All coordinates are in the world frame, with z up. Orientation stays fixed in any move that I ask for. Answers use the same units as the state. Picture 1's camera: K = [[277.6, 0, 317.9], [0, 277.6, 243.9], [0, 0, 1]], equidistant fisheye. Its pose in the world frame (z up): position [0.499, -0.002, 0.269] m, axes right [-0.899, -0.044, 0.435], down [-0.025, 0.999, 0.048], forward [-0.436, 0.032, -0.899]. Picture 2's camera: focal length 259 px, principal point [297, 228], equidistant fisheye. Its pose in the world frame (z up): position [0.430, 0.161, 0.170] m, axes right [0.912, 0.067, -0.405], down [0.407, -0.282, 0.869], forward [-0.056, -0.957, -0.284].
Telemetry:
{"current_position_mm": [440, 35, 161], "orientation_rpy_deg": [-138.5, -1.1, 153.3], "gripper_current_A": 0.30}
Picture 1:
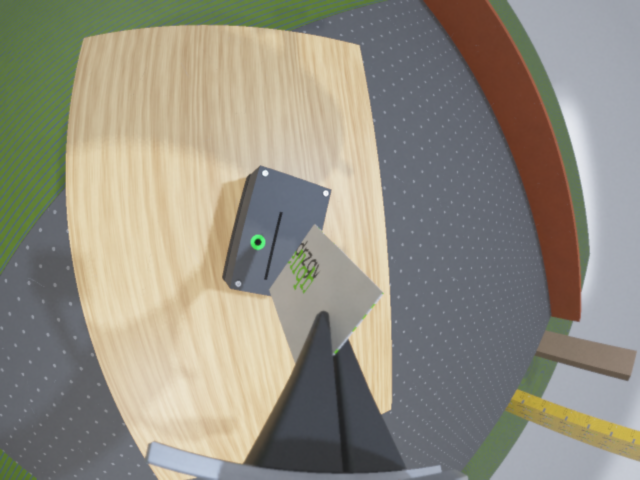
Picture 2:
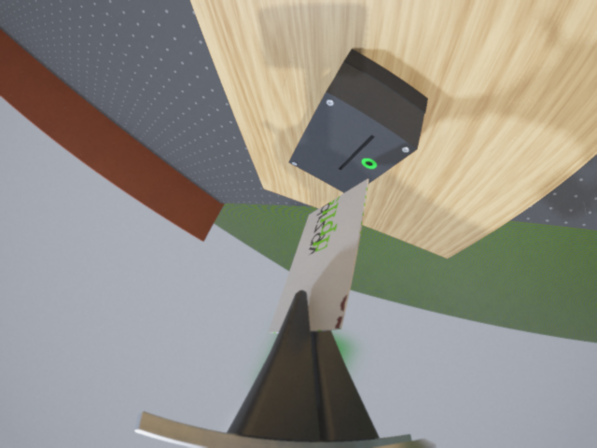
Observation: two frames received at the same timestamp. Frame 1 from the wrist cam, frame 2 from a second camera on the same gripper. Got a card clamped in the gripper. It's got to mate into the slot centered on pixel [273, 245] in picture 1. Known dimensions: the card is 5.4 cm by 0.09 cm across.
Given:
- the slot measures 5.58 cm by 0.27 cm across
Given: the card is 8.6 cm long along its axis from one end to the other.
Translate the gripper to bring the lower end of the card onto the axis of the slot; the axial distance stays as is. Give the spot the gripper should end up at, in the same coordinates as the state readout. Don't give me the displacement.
[440, 29, 161]
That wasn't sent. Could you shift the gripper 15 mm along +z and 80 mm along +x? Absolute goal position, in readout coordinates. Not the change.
[520, 35, 176]
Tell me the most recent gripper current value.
0.30 A
